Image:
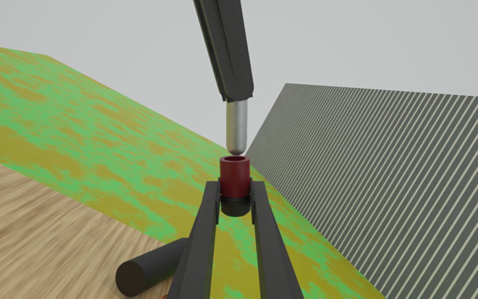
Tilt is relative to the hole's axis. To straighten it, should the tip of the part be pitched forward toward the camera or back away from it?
The tip should be pitched forward toward the camera.

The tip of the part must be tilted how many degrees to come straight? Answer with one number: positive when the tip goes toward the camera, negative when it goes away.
+5°

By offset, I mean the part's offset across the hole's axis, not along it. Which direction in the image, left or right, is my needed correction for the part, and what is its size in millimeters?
Left, 0.7 mm

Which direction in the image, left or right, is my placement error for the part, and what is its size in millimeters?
Right, 0.7 mm
